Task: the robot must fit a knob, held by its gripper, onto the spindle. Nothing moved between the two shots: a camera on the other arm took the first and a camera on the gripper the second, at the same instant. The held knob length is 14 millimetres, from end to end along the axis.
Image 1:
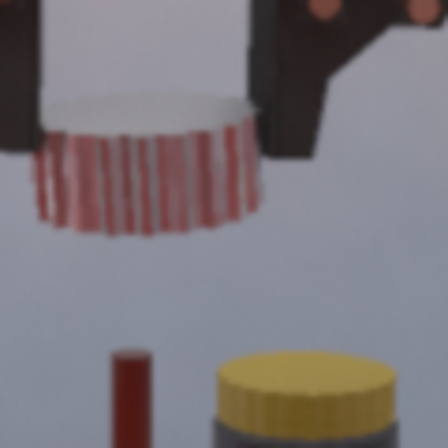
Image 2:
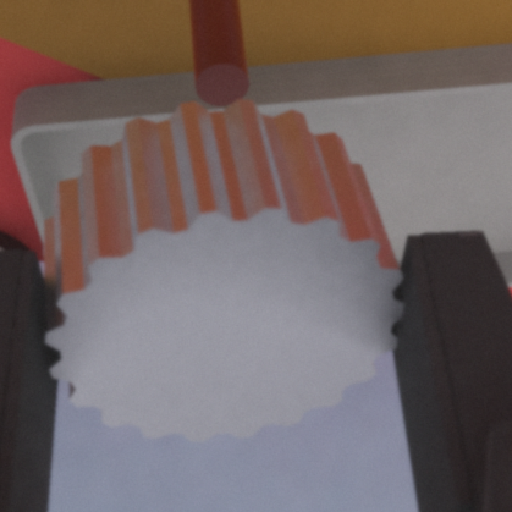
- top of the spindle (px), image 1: (131, 353)
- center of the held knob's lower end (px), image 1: (150, 207)
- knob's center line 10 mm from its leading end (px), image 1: (146, 140)
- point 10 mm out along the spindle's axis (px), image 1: (131, 287)
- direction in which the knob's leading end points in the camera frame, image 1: [0.01, 0.95, 0.32]
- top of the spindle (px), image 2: (222, 85)
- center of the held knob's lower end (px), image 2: (209, 233)
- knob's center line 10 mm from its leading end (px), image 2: (223, 308)
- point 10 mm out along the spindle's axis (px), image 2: (228, 147)
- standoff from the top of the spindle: 21.9 mm
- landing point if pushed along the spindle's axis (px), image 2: (198, 88)
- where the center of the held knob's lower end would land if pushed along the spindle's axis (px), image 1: (149, 352)
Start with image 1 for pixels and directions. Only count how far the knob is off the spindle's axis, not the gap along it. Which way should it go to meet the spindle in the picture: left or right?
Left
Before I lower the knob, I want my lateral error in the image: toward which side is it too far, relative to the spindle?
The right.
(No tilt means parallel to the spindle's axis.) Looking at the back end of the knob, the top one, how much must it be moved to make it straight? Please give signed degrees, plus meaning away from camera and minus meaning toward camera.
+5.3°
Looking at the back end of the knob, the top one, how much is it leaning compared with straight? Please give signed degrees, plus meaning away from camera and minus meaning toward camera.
-5.3°
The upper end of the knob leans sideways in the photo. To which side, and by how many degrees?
Left, 3.4°
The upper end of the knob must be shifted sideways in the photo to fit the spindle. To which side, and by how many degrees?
Right, 3.4°
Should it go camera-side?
Yes.
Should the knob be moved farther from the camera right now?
No
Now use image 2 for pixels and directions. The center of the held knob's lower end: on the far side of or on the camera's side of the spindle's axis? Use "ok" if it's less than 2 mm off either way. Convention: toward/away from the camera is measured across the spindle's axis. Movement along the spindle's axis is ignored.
ok
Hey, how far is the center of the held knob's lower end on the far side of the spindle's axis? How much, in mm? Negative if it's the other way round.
0.1
